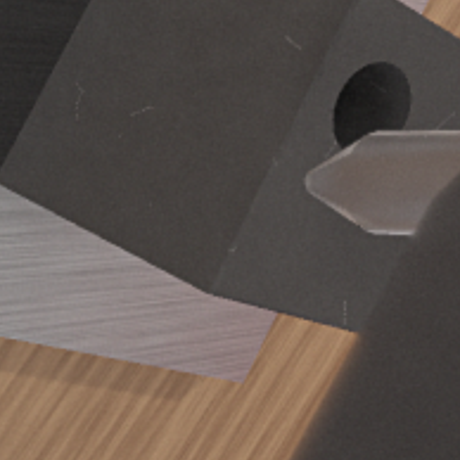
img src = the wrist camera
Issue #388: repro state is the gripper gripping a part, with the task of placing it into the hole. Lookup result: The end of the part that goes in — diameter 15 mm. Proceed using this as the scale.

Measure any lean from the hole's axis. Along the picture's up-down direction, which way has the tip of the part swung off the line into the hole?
Downward
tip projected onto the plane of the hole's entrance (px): [250, 154]
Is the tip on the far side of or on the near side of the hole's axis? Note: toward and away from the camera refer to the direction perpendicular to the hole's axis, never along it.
near side
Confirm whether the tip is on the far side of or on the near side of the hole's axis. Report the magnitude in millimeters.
19.9 mm to the near side
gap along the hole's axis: 14.9 mm
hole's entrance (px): [373, 109]
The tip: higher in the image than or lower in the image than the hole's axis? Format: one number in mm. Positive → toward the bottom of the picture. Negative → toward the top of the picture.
+14.1
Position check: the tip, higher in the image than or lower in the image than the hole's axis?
lower
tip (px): [314, 181]
